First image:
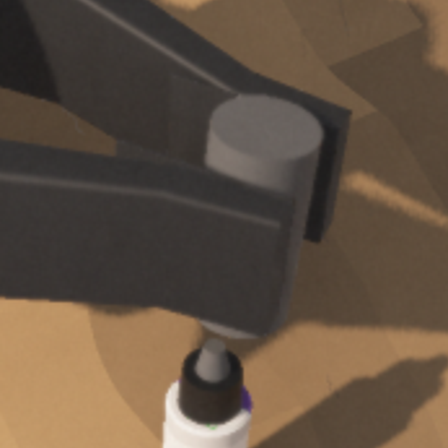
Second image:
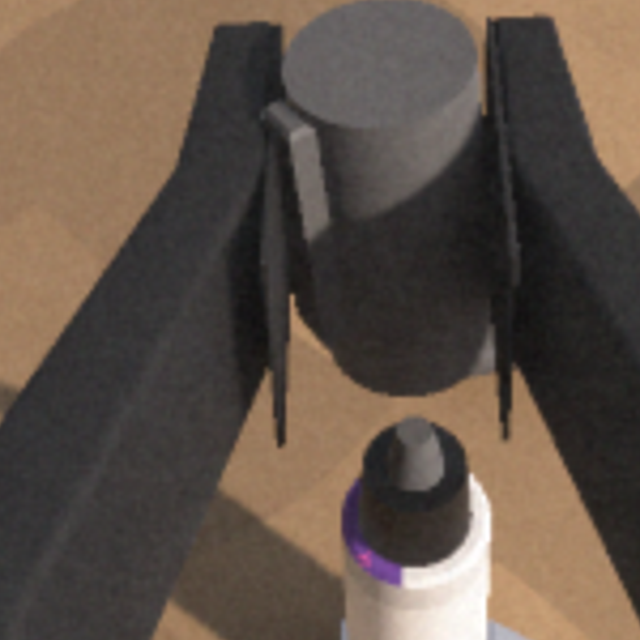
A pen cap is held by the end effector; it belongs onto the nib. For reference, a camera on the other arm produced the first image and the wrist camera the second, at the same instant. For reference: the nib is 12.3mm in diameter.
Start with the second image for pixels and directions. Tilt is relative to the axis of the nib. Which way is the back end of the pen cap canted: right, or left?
It's canted left.

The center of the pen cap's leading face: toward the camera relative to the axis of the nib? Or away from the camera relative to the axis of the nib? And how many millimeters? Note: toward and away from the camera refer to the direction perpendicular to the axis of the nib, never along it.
Away, 3.6 mm
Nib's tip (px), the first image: (214, 346)
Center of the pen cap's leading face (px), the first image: (239, 305)
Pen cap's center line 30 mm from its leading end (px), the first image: (262, 157)
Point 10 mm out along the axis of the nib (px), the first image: (218, 305)
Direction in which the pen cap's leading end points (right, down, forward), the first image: [-0.13, 0.71, 0.70]
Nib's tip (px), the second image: (414, 430)
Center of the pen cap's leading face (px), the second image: (411, 328)
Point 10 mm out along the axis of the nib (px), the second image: (414, 367)
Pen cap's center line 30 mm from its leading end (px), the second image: (384, 105)
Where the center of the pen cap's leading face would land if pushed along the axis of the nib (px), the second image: (412, 400)
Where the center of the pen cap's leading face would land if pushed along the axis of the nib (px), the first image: (233, 352)
